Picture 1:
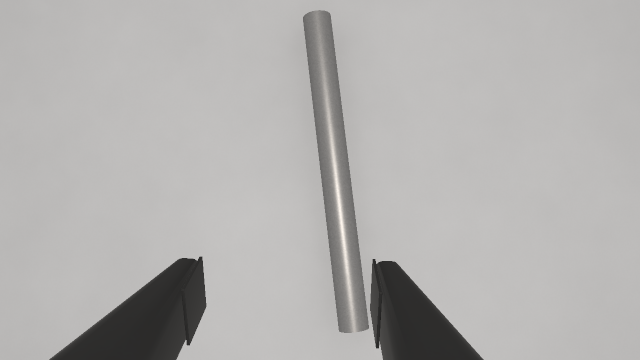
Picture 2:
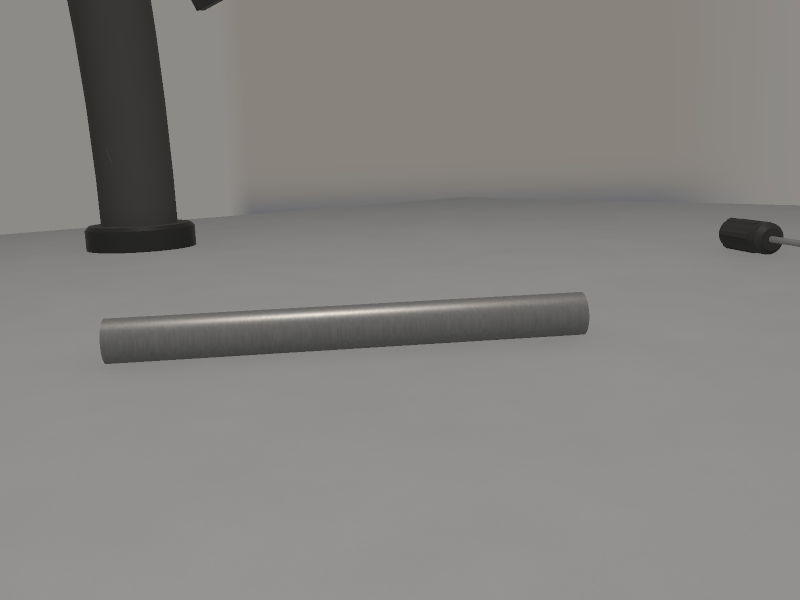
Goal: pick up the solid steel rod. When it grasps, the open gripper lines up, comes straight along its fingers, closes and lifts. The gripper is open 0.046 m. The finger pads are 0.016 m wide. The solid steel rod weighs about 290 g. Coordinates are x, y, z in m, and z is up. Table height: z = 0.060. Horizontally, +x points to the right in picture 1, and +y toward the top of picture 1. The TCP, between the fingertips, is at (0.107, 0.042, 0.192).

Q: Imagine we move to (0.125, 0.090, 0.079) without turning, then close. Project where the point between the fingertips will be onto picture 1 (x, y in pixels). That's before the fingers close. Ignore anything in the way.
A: (338, 168)

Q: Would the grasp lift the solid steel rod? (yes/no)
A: no

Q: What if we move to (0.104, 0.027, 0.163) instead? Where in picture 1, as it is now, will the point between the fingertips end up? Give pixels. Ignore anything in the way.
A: (284, 321)

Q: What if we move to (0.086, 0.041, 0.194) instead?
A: (209, 288)

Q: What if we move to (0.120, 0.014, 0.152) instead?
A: (330, 351)

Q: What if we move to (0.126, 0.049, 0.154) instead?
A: (348, 253)

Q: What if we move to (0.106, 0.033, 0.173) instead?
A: (289, 308)

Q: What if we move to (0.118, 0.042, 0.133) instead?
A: (325, 266)

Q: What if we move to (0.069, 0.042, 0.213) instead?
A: (111, 294)

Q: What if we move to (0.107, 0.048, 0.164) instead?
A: (294, 258)
